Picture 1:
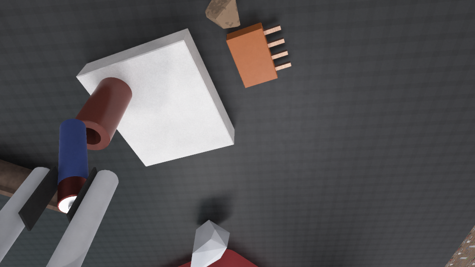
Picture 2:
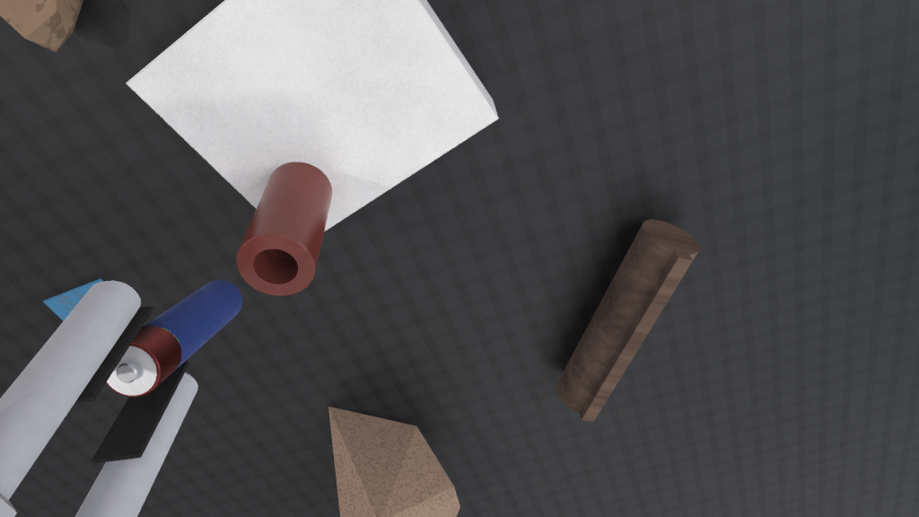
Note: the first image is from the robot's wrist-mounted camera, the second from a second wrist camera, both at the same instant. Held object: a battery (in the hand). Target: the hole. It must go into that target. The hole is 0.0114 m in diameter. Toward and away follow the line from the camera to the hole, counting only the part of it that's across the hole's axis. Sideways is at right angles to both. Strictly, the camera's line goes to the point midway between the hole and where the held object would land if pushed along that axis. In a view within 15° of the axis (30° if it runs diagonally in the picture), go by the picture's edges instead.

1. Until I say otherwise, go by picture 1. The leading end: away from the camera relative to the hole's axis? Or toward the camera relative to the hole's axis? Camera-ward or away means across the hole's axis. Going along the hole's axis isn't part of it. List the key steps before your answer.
Picture 1: leading end at [73, 127], hole at [89, 136]
Picture 2: leading end at [221, 299], hole at [275, 266]
Let g be the gap along the axis, d the offset away from picture 1's camera, and s the offset to the right in picture 1
s ≈ -8.1 mm
In picture 1 it looks -0.6 mm out along the axis: 0.74 g + 0.67 d + 0.02 s = -0.6
In picture 2 it looks -10.0 mm across the axis (right is positive): 1.0 d + 0.01 s = -10.0
Solving: g = 8.4 mm, d = -9.9 mm
Answer: Toward
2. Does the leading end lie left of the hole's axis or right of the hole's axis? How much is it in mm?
8.1 mm left
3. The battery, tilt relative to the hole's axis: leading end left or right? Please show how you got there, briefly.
Leading end at [73, 127]
30 mm back along its center line: [73, 176]
If it were straight, that would be at [39, 177]
The difference has a component of 28.6 px right
At about 2.86 px/mm, that's 28.6 / 2.86 = 10.0 mm
Its back end leans asin(10.0 / 30) = 19° that way, so its leading end points left
Answer: Left
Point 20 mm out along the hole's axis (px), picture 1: [72, 165]
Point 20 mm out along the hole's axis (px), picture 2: [259, 317]
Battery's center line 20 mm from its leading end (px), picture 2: [187, 326]
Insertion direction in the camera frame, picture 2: [-0.06, -0.57, 0.82]
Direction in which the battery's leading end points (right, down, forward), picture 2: [-0.02, -0.21, 0.98]
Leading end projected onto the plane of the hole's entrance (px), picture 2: [230, 279]
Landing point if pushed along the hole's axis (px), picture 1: [80, 116]
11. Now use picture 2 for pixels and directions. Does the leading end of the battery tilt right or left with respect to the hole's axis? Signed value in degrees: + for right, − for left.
12
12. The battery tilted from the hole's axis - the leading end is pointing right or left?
Right
